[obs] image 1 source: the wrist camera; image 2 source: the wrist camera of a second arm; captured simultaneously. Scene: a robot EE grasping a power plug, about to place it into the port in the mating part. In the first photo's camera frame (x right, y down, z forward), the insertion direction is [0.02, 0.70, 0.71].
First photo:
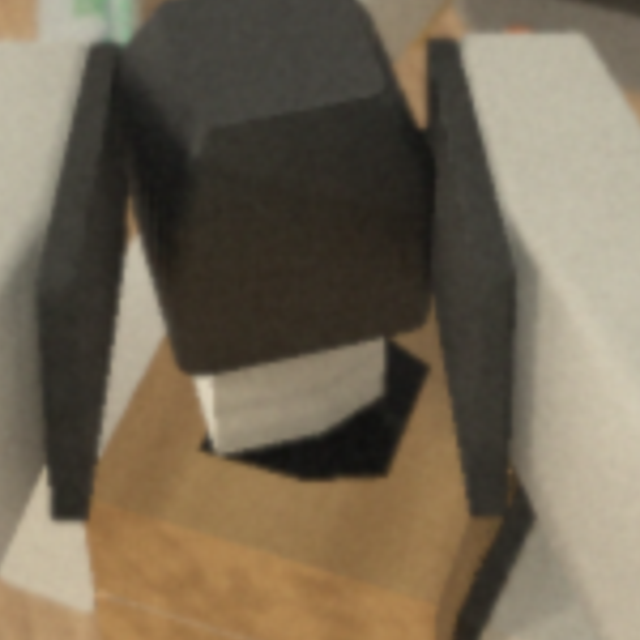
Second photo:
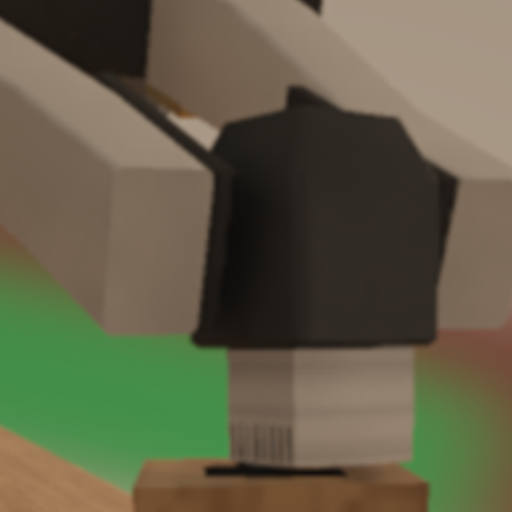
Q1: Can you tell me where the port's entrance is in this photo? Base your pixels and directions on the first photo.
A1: (321, 396)
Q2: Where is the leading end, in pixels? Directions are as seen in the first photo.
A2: (278, 360)
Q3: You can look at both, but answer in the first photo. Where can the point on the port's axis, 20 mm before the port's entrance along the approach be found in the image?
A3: (320, 216)
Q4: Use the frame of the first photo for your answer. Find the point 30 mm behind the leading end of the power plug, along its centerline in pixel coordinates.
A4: (270, 73)
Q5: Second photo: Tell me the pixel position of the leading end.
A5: (312, 461)
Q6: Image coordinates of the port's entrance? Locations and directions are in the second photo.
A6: (272, 469)
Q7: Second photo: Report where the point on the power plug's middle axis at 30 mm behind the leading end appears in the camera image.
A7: (311, 149)
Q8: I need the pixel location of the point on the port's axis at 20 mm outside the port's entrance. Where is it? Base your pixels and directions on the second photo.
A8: (270, 267)
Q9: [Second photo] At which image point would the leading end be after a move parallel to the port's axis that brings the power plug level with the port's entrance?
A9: (312, 470)
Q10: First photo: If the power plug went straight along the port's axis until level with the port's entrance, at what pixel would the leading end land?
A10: (278, 368)
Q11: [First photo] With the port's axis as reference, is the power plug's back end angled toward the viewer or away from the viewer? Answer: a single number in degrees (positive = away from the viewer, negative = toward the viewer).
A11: 0.0
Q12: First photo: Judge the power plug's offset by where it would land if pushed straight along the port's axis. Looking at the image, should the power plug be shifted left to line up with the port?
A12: No
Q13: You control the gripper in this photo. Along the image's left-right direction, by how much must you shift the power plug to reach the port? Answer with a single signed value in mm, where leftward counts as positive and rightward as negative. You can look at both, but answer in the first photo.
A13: -3.2 mm
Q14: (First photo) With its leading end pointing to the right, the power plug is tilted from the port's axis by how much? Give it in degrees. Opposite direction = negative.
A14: 0.0
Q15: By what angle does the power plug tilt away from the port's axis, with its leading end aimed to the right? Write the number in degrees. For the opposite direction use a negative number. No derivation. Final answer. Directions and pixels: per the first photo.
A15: 0.0
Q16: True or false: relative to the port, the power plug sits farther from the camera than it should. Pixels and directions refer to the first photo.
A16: True
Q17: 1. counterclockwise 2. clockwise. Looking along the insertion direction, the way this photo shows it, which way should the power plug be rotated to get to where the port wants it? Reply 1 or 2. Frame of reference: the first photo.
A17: 2
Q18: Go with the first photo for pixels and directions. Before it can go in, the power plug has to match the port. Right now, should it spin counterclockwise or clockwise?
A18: clockwise
